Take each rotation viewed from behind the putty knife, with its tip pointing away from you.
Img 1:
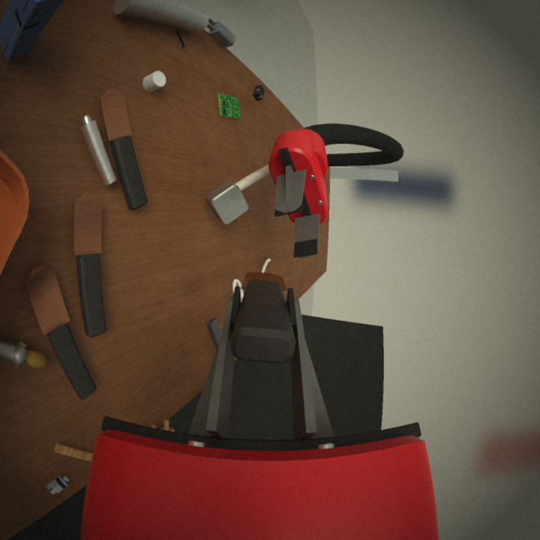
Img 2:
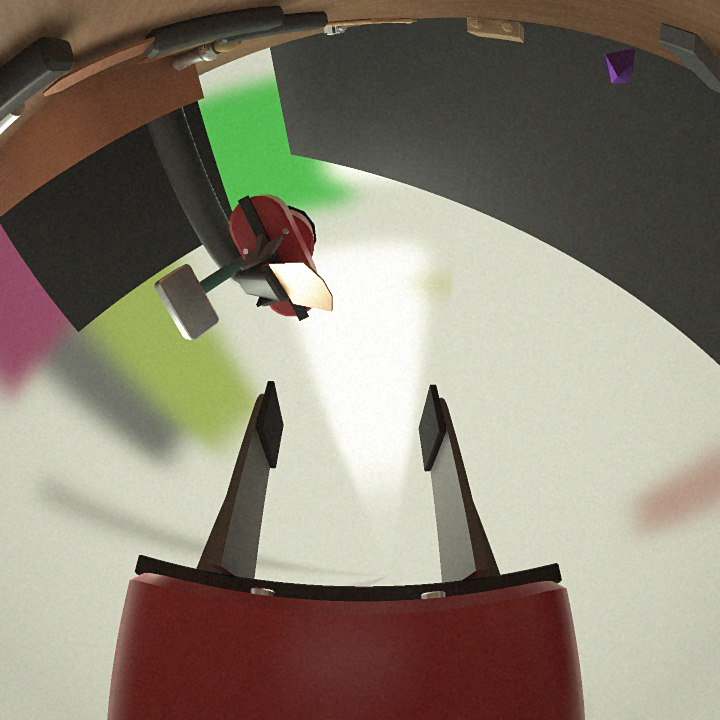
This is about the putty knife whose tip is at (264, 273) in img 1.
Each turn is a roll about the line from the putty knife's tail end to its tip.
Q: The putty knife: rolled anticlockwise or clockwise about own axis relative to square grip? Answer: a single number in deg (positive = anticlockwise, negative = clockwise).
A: -5
